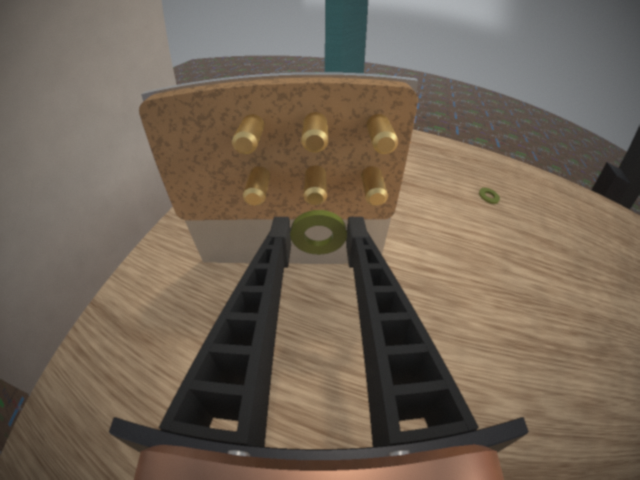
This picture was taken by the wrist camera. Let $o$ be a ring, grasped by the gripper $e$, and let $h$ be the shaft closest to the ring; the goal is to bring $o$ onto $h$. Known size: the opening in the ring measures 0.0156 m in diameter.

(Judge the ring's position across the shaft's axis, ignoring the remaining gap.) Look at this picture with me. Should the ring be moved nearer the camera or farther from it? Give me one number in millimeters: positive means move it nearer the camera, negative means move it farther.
+11 mm

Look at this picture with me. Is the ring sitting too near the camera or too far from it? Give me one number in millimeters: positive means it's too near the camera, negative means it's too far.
-11 mm

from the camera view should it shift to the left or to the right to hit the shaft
to the left

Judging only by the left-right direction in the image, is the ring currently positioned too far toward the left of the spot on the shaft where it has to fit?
No

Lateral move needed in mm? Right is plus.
-2 mm
